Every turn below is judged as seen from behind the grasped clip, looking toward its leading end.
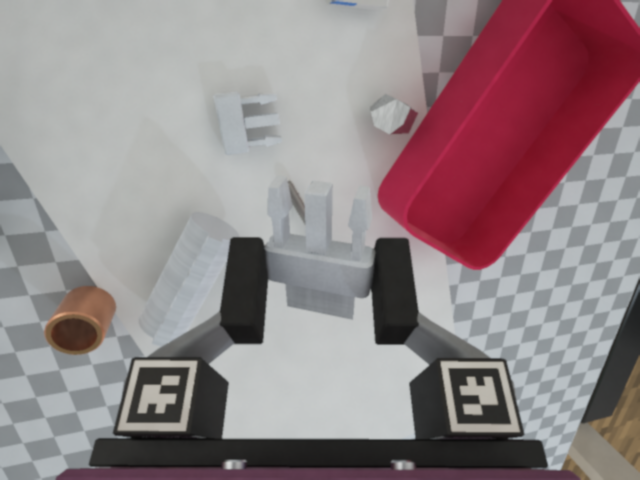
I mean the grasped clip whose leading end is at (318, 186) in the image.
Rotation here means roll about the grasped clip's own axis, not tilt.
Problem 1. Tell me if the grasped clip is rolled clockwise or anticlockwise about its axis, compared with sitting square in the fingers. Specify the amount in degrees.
15° anticlockwise
